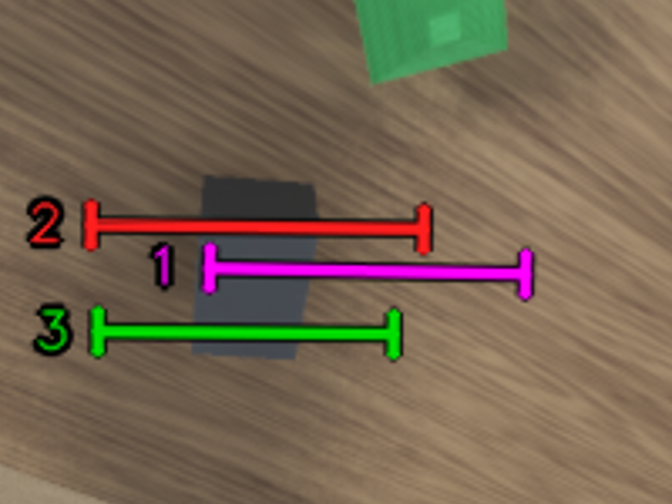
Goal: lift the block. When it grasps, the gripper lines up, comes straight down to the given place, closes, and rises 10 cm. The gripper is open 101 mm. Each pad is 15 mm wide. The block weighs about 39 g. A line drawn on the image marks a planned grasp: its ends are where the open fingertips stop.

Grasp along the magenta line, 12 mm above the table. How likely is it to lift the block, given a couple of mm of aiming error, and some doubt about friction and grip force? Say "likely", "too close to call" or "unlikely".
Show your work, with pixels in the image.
Open fingertips: (209, 268) and (525, 274)
Way in: a finger hits the block at (207, 268).
Answer: unlikely
